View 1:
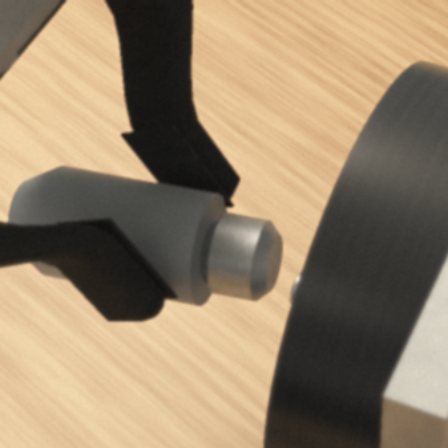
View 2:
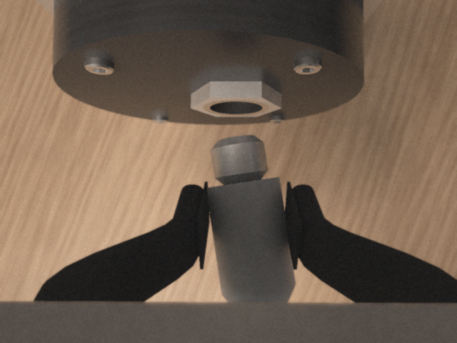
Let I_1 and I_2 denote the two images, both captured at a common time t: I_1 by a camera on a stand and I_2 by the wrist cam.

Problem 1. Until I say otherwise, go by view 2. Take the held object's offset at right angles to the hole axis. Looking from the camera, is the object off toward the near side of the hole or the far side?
Near side
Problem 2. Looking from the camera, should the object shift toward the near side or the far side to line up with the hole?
Far side
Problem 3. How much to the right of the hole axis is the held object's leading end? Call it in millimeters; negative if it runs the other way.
0.0
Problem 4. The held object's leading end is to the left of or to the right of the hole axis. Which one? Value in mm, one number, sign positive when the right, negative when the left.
0.0
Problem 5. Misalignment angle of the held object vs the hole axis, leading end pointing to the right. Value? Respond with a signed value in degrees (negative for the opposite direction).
-9
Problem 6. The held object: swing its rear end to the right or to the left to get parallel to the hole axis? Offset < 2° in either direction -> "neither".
left
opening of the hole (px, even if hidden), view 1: [325, 297]
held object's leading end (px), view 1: [274, 263]
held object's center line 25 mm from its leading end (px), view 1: [158, 241]
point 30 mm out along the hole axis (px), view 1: [196, 253]
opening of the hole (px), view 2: [236, 108]
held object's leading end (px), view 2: [236, 138]
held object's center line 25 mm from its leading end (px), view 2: [247, 216]
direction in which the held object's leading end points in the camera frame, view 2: [-0.15, -0.99, 0.02]
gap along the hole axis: 11.3 mm
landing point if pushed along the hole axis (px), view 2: [236, 103]
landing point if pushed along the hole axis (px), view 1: [325, 280]
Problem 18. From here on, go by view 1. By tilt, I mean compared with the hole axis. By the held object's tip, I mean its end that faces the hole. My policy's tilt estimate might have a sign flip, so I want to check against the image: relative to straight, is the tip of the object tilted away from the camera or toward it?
The tip is tilted away from the camera.
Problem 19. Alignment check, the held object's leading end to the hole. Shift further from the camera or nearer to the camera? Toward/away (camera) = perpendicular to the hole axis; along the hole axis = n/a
further
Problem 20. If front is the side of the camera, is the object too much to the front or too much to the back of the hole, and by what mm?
Too much to the front, 5.1 mm.
